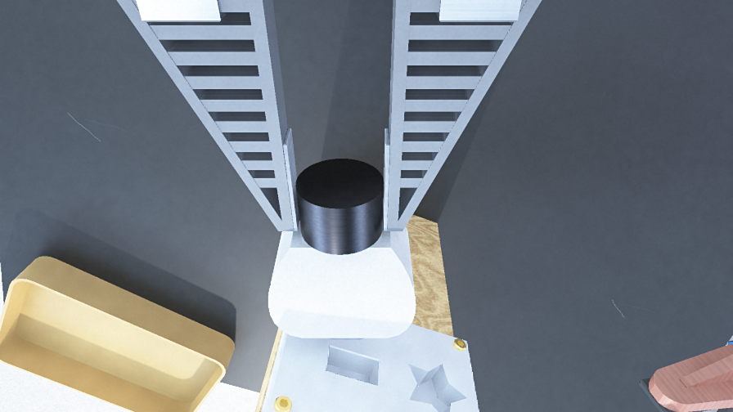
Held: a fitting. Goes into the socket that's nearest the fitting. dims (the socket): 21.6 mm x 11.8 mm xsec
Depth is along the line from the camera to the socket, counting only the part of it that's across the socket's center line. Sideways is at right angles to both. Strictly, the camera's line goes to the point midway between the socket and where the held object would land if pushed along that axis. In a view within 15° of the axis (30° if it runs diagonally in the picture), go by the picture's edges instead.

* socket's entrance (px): [353, 365]
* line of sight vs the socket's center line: 41 degrees
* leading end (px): [346, 334]
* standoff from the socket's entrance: 9.6 mm
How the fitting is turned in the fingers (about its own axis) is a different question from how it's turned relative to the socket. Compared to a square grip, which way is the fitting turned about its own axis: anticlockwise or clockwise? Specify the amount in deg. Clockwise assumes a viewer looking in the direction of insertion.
0 degrees
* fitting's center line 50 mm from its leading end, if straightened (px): [394, 241]
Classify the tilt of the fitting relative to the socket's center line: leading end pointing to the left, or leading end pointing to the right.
right
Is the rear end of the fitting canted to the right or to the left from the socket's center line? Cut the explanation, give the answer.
left
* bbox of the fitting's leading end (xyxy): [334, 328, 359, 339]
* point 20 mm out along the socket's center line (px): [371, 333]
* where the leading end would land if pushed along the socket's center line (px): [339, 349]
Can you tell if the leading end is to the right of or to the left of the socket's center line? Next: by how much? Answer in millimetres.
left, 8.3 mm
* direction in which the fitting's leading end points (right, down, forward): [0.00, 0.78, 0.62]
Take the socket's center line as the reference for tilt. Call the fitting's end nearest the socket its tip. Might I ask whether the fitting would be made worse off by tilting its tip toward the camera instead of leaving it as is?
No
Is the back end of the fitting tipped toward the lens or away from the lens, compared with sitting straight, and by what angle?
Toward the lens, 13°
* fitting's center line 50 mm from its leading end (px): [342, 242]
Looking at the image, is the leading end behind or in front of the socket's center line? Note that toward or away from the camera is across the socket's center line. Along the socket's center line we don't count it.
behind
